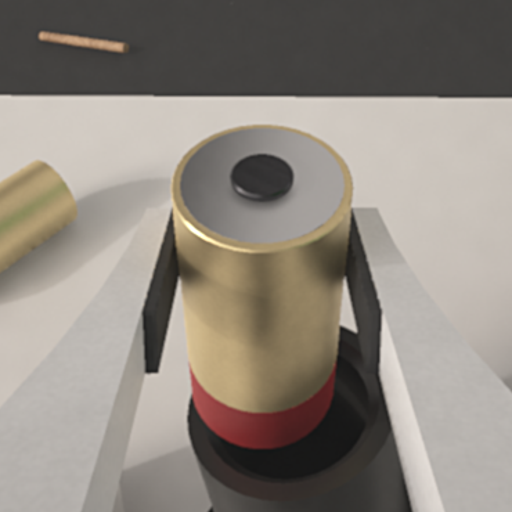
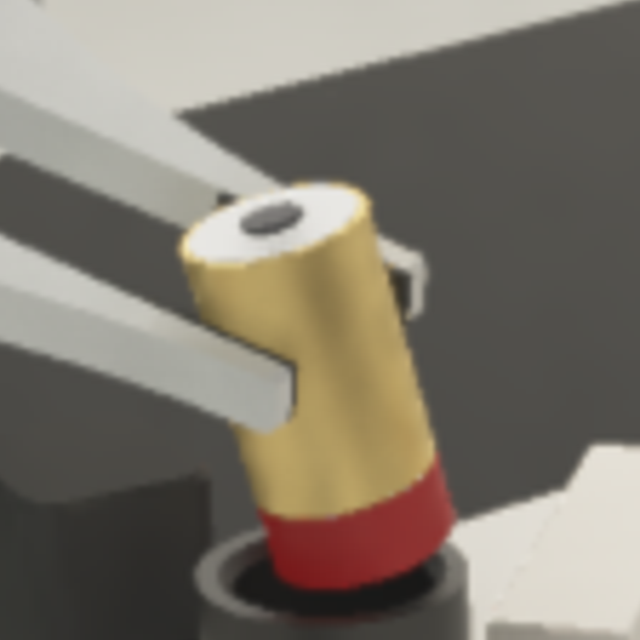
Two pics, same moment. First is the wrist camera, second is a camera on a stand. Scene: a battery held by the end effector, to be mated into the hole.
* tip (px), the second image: [365, 544]
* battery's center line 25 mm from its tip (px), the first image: [262, 292]
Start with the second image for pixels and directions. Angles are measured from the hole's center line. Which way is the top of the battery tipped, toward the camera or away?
toward
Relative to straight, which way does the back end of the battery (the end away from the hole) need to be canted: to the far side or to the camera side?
Far side
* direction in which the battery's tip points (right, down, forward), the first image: [0.00, 0.81, 0.59]
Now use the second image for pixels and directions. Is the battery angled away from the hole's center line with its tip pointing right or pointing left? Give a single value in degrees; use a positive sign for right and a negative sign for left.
13
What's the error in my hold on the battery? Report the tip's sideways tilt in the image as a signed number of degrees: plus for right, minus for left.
13°
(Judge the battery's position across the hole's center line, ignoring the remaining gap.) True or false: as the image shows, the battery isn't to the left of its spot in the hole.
True
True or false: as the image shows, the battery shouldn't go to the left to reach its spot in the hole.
False
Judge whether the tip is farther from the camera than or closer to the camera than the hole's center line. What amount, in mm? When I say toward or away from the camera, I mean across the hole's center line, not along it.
2.3 mm farther
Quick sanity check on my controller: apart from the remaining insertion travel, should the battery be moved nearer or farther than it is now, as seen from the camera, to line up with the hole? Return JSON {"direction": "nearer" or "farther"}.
{"direction": "nearer"}
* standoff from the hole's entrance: 2.9 mm
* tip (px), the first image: [262, 379]
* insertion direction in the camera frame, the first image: [0.18, 0.87, 0.45]
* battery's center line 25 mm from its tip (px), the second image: [320, 387]
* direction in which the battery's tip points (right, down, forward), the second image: [0.20, 0.88, 0.43]
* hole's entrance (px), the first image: [290, 398]
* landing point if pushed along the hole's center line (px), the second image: [366, 563]
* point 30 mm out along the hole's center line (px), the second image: [326, 370]
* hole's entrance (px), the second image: [332, 570]
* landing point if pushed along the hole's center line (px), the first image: [265, 390]
